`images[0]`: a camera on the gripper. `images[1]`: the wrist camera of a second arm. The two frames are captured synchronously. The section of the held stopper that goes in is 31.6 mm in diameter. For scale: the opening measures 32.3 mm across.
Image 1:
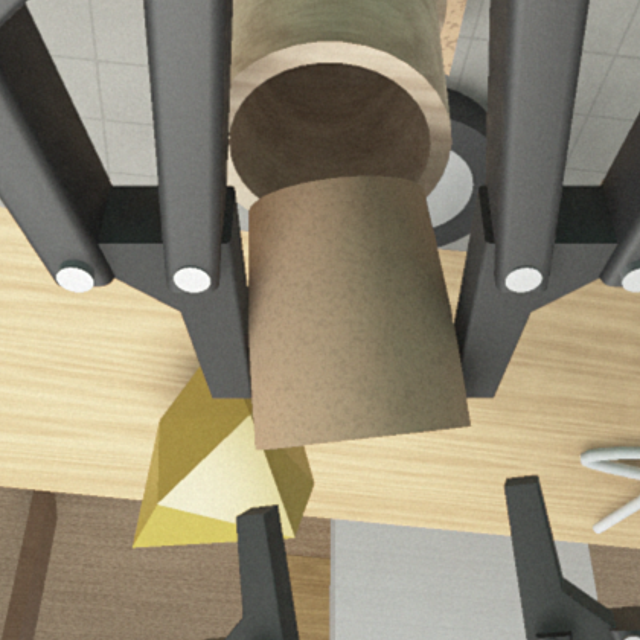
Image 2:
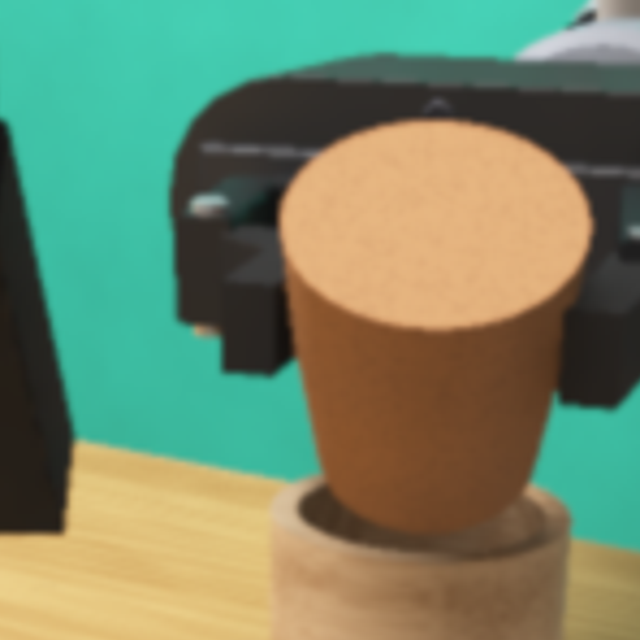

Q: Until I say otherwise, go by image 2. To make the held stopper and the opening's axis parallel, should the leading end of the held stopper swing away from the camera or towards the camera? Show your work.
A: If it were straight, the held stopper would be seen about 73° from end-on
It's seen about 42° from end-on
Its rear end leans 73 - 42 = 31° towards the camera, so its leading end points away from the camera
Answer: Towards
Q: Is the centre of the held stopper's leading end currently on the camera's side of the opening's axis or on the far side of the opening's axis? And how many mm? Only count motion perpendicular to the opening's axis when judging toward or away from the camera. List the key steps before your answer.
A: Image 2: leading end at (427, 447), opening at (420, 509)
Image 1: leading end at (336, 204), opening at (329, 150)
Let g be the gap along the axis, d the offset away from image 2's camera, and s the offset to the right in image 2
s ≈ 0.5 mm
In image 2 it looks 7.8 mm out along the axis: 0.95 g + 0.32 d = 7.8
In image 1 it looks 8.1 mm out along the axis: 0.65 g - 0.74 d - 0.18 s = 8.1
Solving: g = 9.2 mm, d = -3.0 mm
Answer: Camera's side, 3.0 mm
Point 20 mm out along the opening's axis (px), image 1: (329, 241)
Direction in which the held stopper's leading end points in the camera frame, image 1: [-0.11, -0.99, 0.05]
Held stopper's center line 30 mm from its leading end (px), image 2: (433, 267)
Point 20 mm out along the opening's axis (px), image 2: (427, 357)
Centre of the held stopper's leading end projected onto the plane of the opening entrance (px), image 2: (424, 517)
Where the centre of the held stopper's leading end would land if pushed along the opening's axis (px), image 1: (336, 163)
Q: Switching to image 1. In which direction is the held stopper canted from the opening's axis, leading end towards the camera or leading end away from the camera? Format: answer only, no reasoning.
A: Towards
